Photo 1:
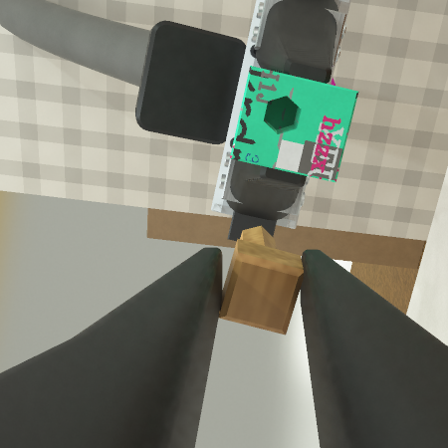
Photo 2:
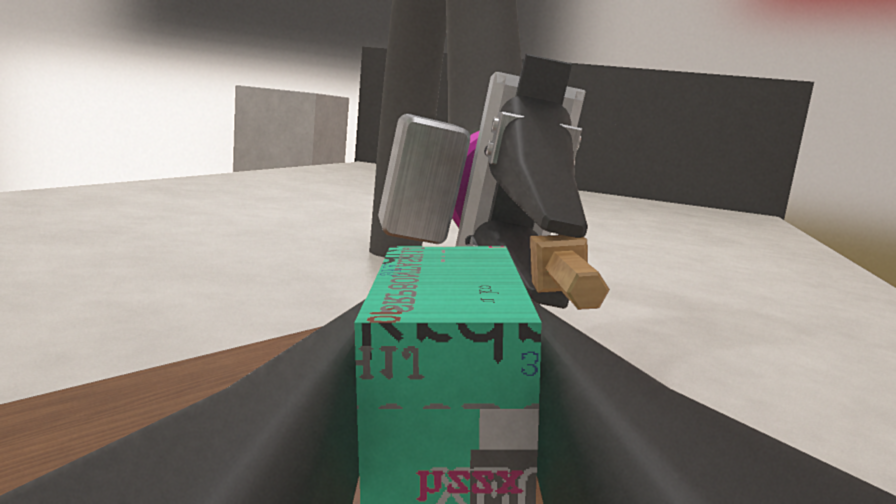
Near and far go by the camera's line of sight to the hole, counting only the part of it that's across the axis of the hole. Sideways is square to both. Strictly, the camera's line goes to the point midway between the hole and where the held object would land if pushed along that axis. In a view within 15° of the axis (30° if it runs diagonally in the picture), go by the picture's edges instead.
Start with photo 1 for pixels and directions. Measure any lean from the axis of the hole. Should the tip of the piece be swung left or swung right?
It should be swung right.

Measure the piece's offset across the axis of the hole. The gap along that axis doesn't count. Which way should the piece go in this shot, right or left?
It should go right.

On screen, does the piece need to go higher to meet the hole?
Yes

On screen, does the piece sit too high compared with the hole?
No

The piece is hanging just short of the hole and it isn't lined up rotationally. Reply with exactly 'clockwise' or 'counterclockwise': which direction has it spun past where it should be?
clockwise
